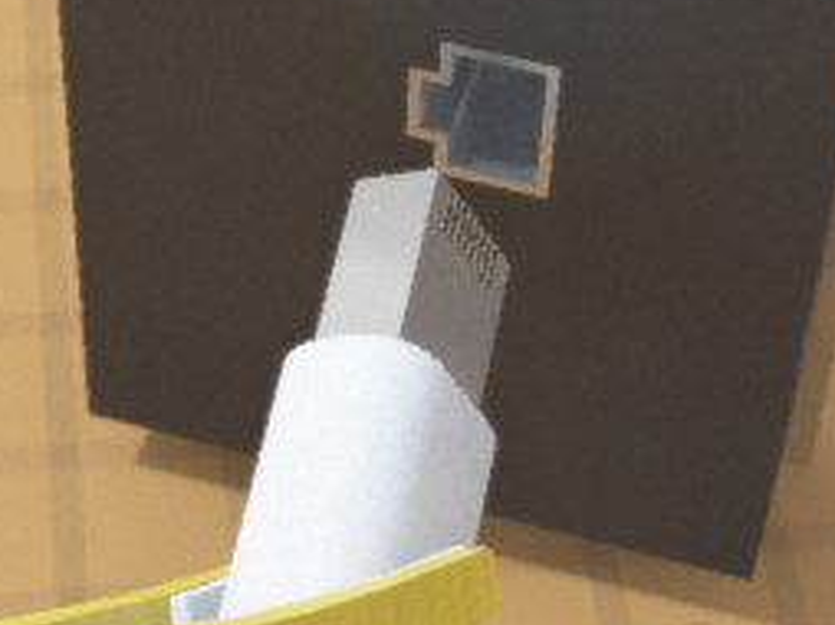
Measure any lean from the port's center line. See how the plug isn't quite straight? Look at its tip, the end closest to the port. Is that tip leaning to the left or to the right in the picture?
Left
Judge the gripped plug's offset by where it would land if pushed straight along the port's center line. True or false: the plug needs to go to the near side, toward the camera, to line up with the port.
True
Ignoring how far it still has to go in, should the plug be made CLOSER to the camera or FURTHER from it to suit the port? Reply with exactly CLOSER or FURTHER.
CLOSER
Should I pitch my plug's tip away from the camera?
Yes.
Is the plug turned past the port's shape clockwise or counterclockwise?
counterclockwise
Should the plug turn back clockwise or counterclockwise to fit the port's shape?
clockwise
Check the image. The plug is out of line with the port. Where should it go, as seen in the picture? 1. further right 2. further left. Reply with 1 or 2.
1
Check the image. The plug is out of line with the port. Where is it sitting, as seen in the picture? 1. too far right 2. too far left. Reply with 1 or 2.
2
